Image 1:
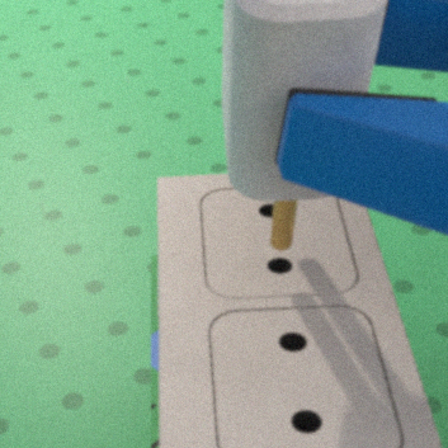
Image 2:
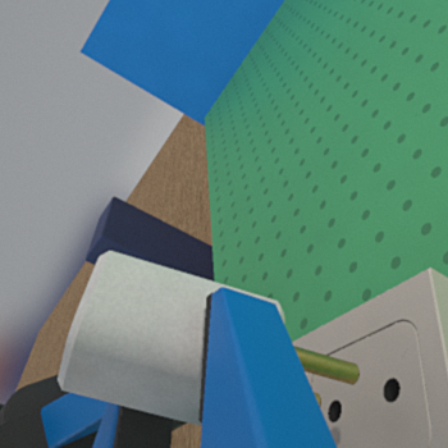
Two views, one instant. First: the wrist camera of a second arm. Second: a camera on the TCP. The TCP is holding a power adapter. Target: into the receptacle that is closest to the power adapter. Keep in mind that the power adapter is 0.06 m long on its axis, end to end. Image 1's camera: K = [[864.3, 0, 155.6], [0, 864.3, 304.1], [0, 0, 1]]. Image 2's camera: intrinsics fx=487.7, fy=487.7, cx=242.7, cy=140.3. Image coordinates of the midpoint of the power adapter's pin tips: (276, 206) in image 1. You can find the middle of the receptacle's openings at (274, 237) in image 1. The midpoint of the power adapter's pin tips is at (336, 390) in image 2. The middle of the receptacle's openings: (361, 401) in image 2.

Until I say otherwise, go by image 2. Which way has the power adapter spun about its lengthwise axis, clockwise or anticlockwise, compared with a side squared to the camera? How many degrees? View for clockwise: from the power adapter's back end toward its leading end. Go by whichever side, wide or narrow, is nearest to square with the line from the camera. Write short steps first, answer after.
Across its leading end, its midline runs from (335, 380) to (336, 399)
Square to the camera, that would run from (337, 380) to (334, 399)
So it's rolled about 25° anticlockwise
Final answer: Anticlockwise, 25°
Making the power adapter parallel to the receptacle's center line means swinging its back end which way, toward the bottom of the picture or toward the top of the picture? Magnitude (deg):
Up, 8°
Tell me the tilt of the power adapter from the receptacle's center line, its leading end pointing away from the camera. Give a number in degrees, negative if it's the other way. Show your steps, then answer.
If it were straight, the power adapter would be seen about 52° from end-on
It's seen about 65° from end-on
Its back end leans 65 - 52 = 13° further from the camera, so its leading end points nearer to the camera
Final answer: -13
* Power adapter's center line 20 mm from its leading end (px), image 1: (283, 137)
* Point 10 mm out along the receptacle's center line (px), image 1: (276, 198)
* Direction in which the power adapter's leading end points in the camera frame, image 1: [0.05, 0.55, 0.83]
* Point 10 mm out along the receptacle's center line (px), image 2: (329, 386)
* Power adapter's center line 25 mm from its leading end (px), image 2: (234, 361)
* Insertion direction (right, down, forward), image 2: [0.82, 0.49, 0.29]
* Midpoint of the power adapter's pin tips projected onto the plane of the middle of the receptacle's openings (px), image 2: (361, 401)
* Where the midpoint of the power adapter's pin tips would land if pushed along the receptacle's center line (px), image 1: (275, 237)
